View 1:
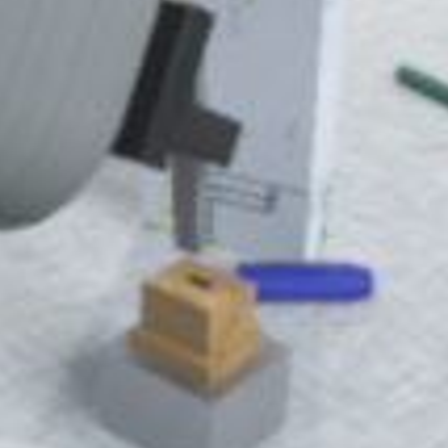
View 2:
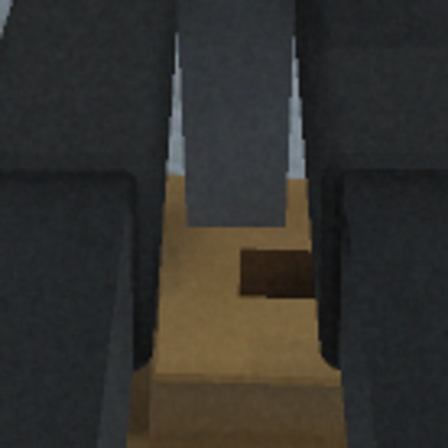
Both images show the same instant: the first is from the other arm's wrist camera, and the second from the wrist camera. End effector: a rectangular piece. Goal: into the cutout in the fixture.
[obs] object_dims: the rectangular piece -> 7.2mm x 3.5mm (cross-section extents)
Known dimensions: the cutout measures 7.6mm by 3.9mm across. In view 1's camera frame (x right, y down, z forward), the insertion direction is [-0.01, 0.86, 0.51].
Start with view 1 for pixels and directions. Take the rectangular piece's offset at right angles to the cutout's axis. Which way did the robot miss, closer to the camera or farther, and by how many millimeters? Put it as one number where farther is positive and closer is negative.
+4.5 mm

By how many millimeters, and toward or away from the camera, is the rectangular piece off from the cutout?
4.5 mm away from the camera.

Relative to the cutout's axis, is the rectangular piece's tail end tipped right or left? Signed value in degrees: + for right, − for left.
-2

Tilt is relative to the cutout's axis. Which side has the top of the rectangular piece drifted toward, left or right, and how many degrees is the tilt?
Left, 2°
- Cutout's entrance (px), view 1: (198, 282)
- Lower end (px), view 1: (190, 249)
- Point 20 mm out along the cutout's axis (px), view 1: (200, 204)
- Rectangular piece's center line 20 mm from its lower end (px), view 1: (189, 169)
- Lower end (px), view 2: (236, 205)
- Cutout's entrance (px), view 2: (289, 274)
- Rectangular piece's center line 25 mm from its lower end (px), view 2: (235, 12)
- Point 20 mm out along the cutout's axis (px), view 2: (309, 136)
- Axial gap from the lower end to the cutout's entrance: 6.1 mm
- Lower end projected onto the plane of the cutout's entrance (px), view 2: (232, 244)
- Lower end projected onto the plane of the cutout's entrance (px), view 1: (189, 271)

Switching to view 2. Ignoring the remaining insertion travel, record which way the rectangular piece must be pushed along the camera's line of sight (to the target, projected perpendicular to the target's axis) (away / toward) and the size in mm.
Toward, 1.8 mm

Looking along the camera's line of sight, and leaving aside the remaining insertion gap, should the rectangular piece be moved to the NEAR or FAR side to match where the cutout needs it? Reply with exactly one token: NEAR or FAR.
NEAR
